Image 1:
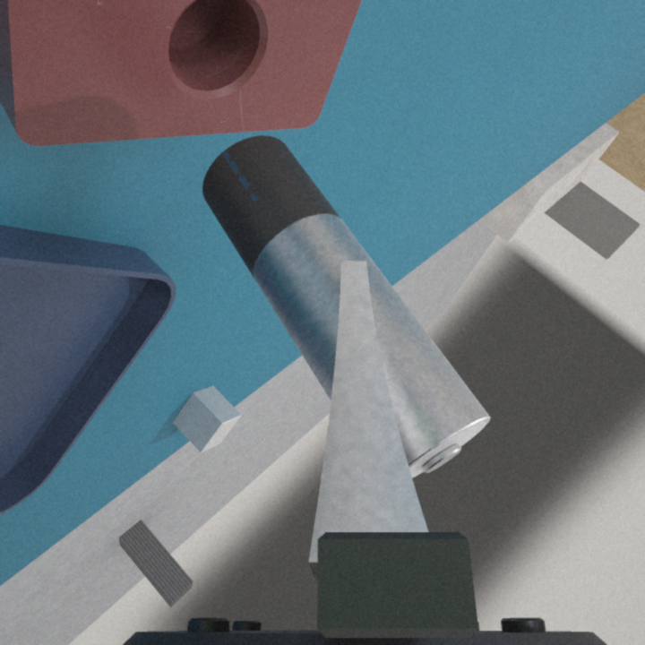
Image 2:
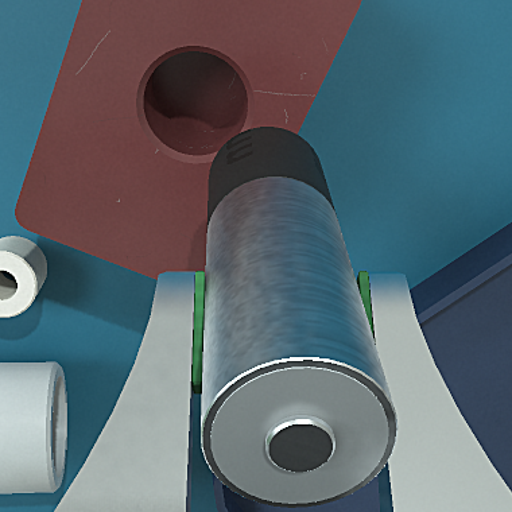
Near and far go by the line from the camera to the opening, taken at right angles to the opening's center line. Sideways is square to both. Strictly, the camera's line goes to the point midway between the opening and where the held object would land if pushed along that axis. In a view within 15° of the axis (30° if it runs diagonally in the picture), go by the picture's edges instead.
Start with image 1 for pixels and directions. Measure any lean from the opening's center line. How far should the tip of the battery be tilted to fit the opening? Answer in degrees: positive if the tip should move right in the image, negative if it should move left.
-3°
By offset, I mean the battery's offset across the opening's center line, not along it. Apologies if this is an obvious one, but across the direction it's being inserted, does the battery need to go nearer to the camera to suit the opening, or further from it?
nearer
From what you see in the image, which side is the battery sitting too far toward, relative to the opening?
The left
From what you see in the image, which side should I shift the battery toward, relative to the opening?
The right
